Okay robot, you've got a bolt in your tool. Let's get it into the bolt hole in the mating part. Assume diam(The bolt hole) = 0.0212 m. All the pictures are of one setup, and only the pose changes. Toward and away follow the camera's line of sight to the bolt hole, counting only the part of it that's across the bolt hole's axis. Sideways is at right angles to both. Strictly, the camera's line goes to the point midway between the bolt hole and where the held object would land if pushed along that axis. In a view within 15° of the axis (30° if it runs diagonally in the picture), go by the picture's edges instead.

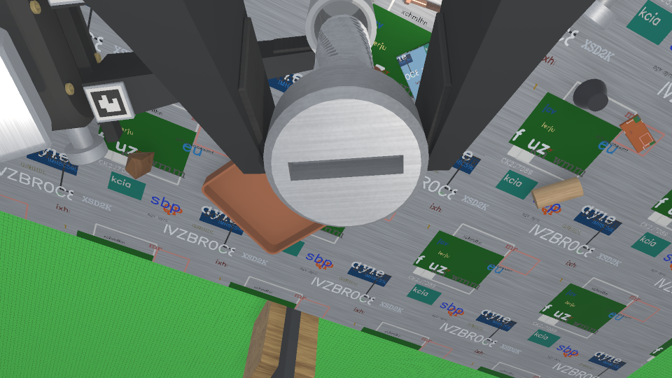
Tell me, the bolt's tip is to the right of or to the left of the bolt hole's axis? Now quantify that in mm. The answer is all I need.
1 mm right
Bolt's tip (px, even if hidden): (343, 39)
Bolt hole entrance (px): (341, 29)
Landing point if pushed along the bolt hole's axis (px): (343, 35)

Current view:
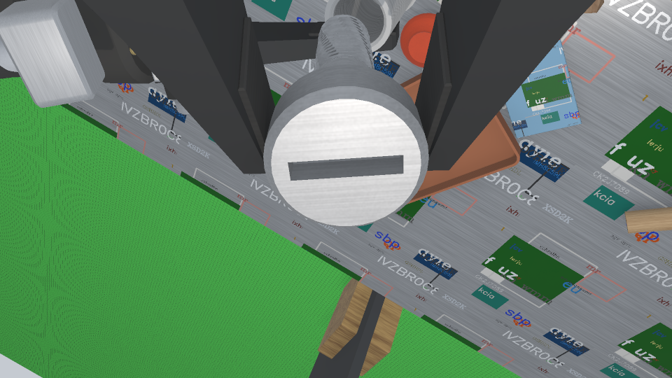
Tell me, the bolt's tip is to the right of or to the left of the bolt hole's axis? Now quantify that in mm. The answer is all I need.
1 mm left
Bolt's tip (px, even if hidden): (343, 39)
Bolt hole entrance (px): (357, 21)
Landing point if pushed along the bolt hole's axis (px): (353, 27)

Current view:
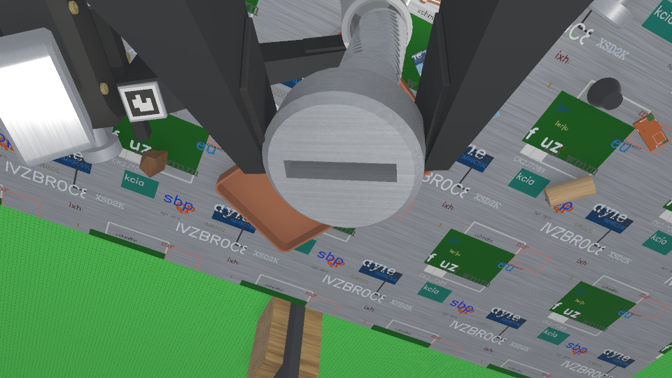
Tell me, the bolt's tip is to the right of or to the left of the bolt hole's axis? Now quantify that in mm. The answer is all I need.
2 mm right
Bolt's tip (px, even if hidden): (382, 33)
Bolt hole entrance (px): (376, 30)
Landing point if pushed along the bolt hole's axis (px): (380, 26)

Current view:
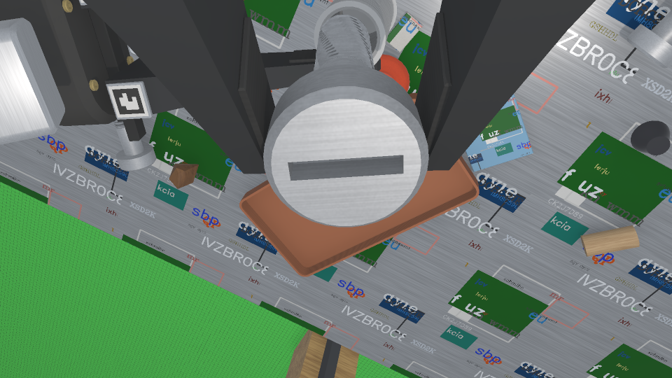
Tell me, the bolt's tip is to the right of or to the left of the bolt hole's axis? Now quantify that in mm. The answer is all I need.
2 mm left
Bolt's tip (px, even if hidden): (343, 39)
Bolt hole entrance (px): (349, 38)
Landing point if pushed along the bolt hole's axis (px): (344, 38)
